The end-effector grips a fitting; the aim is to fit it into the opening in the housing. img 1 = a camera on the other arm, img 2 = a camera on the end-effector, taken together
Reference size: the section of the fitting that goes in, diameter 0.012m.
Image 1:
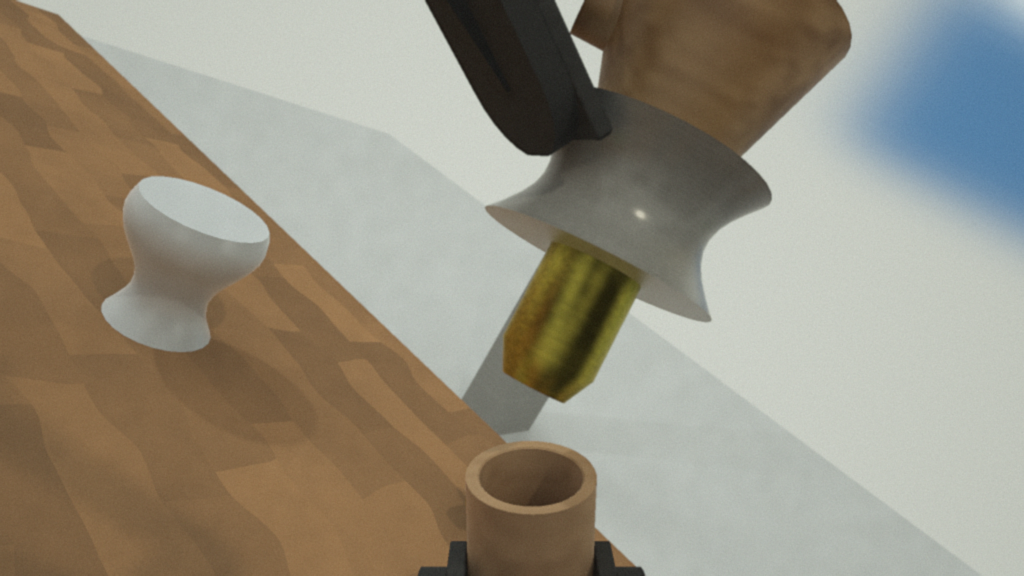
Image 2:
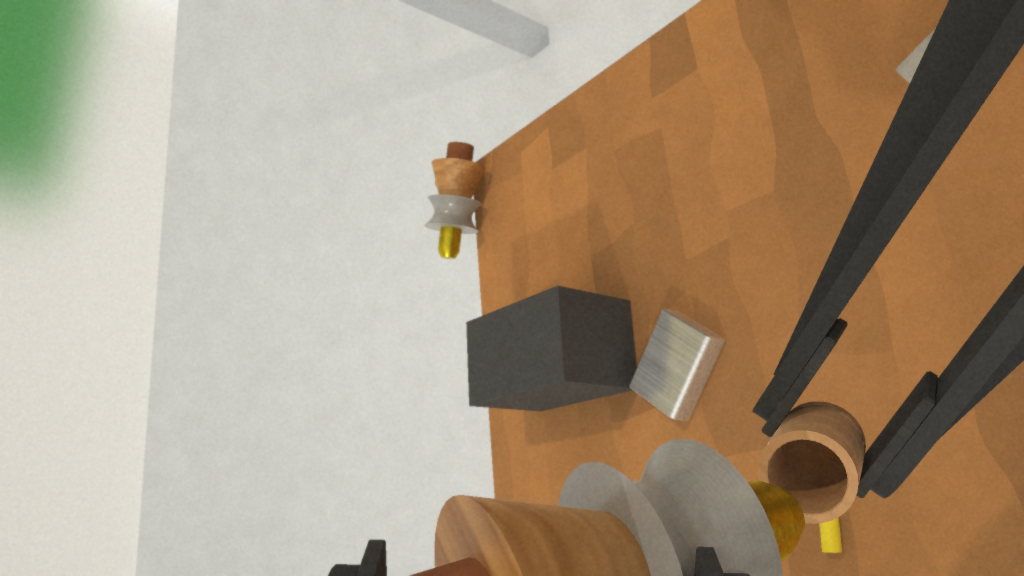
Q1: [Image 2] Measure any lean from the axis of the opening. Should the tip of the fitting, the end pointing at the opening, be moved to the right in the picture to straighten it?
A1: No
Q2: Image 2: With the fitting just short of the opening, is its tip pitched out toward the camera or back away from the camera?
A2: Out toward the camera
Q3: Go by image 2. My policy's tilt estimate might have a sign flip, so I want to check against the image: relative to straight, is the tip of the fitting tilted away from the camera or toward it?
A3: The tip is tilted toward the camera.
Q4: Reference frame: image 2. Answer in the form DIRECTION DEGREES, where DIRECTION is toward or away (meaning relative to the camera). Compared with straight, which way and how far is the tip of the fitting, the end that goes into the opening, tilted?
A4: toward 16.5
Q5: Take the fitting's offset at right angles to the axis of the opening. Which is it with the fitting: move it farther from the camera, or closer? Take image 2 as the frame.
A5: Move it closer to the camera, 3.7 mm.
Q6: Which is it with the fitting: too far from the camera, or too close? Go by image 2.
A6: Too far from the camera, 3.7 mm.
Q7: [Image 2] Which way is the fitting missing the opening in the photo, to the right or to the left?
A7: It's missing it to the left.
